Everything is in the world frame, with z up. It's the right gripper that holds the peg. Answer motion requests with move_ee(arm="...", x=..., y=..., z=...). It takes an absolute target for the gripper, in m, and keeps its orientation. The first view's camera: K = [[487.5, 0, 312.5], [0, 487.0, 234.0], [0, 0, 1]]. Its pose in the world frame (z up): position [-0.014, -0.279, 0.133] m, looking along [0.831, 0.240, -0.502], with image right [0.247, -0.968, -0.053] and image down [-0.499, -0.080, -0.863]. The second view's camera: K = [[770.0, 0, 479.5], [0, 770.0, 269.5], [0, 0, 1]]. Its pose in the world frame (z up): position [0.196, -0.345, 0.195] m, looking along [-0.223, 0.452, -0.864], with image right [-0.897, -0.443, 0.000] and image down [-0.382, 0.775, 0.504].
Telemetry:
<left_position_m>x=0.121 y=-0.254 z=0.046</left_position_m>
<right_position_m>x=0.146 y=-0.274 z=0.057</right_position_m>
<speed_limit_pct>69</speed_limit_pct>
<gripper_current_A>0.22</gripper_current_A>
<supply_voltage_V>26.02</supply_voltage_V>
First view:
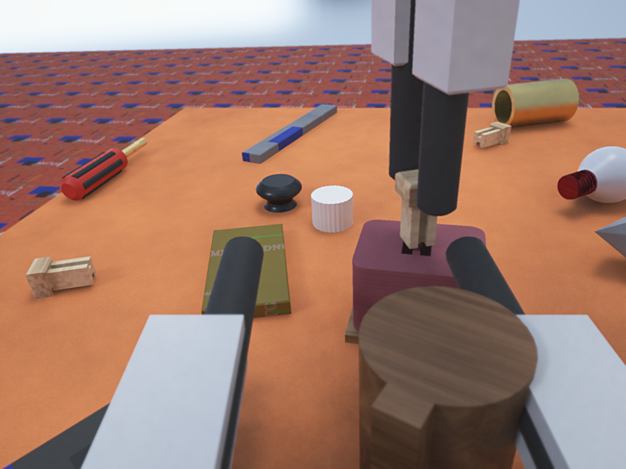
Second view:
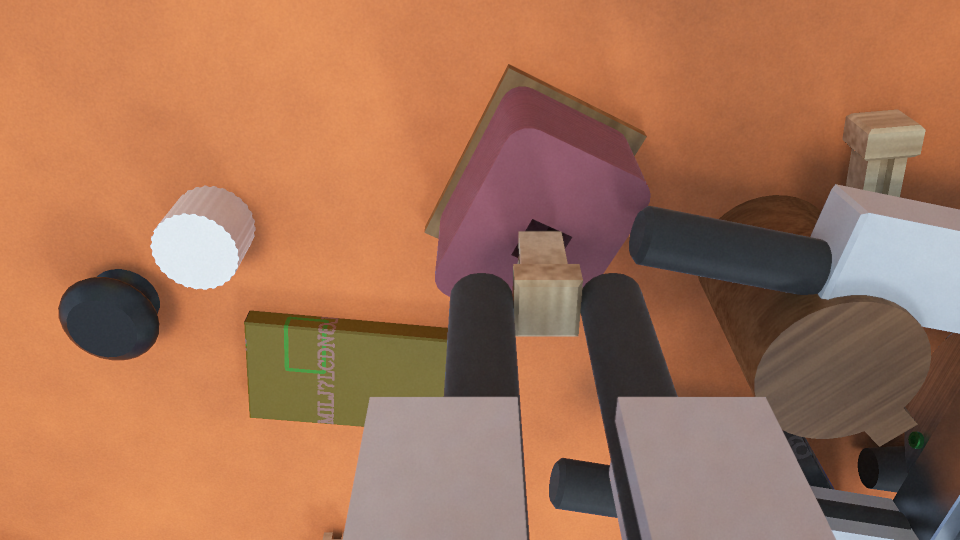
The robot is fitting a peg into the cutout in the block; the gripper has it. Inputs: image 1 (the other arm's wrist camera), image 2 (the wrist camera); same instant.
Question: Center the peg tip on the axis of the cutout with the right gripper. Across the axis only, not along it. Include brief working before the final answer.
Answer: Now at x=0.146 y=-0.274 z=0.057
Move by x=-0.001 y=0.000 z=0.000
x: 0.146 - 0.001 = 0.145
y: -0.274 + 0.000 = -0.274
z: 0.057 + 0.000 = 0.057
Answer: move_ee(arm="right", x=0.145, y=-0.274, z=0.057)
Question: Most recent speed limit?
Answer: 69%
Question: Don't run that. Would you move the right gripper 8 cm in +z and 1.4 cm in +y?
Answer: move_ee(arm="right", x=0.146, y=-0.260, z=0.137)
